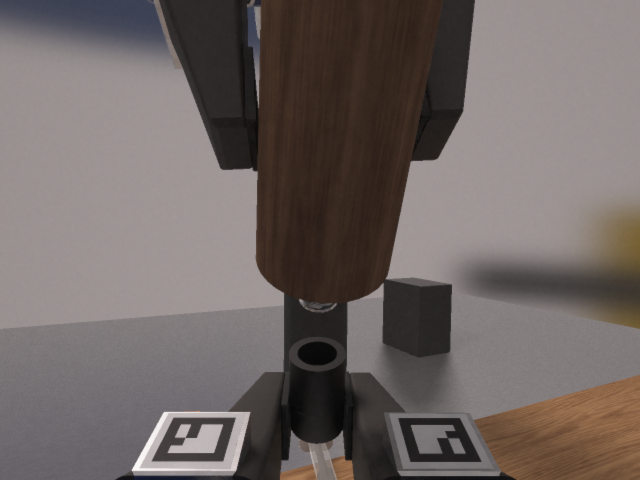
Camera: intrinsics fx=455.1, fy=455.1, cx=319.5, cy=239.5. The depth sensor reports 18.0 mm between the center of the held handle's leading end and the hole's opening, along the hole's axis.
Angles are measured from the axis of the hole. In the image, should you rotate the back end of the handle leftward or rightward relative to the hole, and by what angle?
Leftward, 4°
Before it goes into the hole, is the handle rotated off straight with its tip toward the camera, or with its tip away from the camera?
It's rotated with its tip away from the camera.
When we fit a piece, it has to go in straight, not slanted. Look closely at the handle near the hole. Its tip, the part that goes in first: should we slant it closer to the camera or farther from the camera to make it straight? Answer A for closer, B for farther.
A
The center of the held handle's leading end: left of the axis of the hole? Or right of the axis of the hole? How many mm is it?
0.2 mm right
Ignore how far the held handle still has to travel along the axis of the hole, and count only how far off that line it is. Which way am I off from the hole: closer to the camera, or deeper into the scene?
Closer to the camera.
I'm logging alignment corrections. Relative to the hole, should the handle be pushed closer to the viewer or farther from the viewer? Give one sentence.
It should be pushed farther from the viewer.
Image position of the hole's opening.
x=317, y=353
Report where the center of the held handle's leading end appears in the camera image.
x=318, y=299
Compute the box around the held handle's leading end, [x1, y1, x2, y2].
[299, 286, 337, 313]
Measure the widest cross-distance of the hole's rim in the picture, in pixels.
40
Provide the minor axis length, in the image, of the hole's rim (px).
24
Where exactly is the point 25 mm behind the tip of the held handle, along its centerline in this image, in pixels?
x=327, y=215
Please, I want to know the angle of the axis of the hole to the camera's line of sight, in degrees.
54
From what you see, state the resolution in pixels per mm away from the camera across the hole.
2.2
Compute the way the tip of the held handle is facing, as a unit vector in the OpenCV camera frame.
[-0.08, 0.80, 0.59]
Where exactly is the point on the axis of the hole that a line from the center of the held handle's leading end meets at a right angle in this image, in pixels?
x=317, y=293
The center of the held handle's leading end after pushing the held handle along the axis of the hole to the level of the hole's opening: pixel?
x=317, y=359
